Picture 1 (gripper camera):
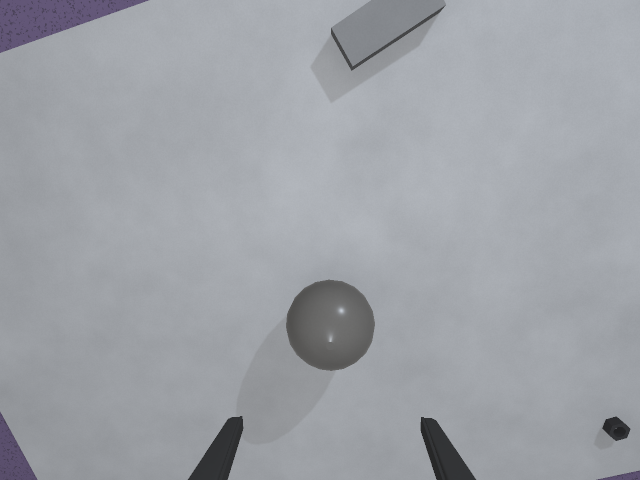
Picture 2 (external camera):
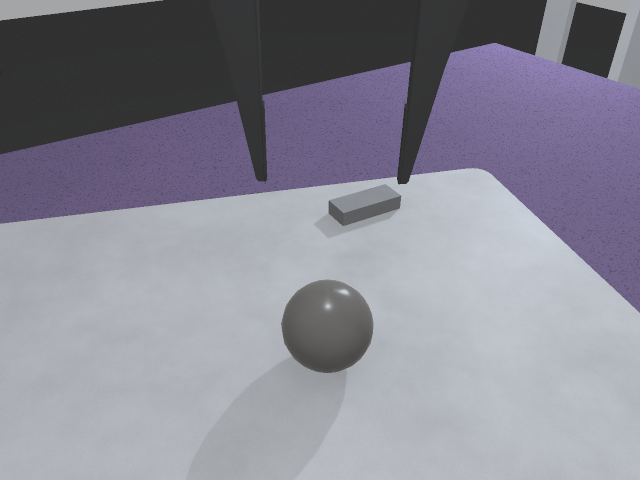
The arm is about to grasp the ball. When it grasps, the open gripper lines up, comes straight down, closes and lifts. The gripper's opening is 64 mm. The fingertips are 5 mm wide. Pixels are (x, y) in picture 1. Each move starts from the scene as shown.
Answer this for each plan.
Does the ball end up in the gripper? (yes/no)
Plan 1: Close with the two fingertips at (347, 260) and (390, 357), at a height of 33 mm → no
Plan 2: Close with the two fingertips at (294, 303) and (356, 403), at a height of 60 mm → no
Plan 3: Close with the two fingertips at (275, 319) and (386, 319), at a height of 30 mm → yes
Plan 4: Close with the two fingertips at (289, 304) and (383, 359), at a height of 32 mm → yes
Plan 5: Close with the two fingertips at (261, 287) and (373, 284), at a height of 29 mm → no
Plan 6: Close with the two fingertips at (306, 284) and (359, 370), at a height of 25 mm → yes
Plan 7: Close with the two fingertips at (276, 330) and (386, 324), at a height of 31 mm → yes
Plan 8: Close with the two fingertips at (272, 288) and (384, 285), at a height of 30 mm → no
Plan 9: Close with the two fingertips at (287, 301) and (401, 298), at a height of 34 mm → no
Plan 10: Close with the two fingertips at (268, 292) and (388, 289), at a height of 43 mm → no
